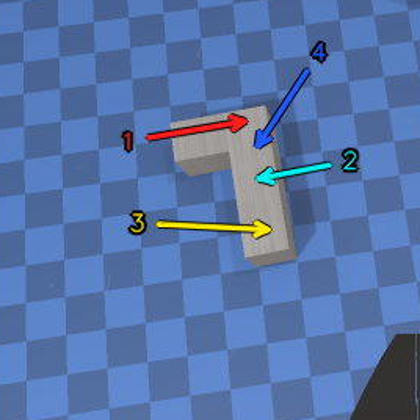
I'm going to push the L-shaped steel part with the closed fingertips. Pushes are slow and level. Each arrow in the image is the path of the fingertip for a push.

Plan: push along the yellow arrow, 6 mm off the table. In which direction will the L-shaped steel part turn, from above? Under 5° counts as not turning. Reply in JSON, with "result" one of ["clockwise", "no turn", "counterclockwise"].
{"result": "counterclockwise"}

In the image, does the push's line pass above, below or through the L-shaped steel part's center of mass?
Below it

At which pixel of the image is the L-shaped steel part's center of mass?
[246, 175]

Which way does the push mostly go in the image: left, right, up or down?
right

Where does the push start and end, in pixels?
From [158, 224] to [268, 229]
